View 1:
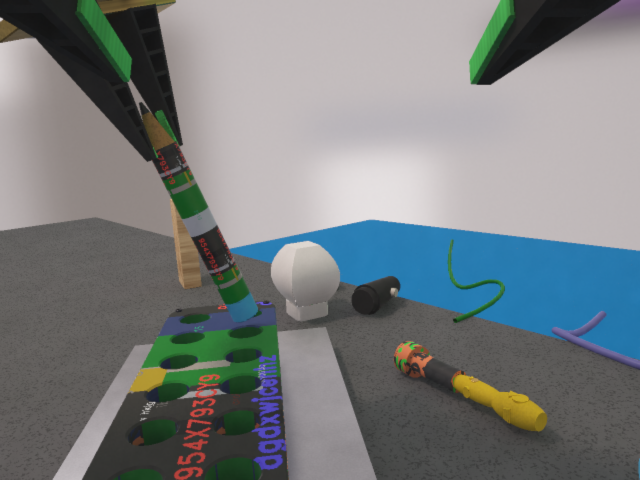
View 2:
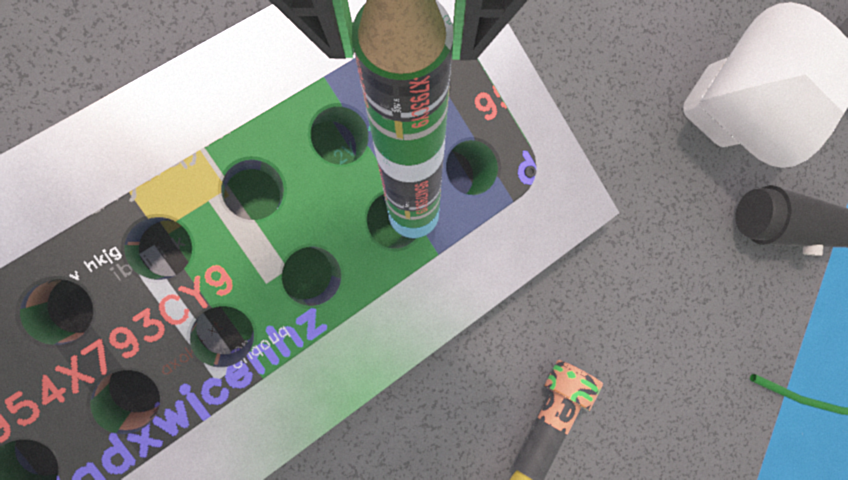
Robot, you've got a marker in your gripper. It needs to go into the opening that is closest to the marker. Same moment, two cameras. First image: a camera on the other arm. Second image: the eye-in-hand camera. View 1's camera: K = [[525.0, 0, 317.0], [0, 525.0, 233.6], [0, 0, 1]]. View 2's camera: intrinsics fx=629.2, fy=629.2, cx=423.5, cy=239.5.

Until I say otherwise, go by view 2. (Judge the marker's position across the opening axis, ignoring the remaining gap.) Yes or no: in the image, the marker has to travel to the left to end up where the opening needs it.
Yes
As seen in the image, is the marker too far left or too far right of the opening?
Too far right
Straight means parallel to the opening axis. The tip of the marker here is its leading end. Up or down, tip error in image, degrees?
Down 12°
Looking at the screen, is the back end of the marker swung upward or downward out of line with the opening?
upward
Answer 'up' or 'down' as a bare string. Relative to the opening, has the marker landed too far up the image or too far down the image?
up
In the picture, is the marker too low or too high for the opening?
It's too high in the picture.
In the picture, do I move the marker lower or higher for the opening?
Move it lower in the picture.
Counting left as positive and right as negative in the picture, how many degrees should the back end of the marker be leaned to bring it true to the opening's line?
-15°
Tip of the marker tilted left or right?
Right
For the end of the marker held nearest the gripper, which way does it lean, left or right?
left
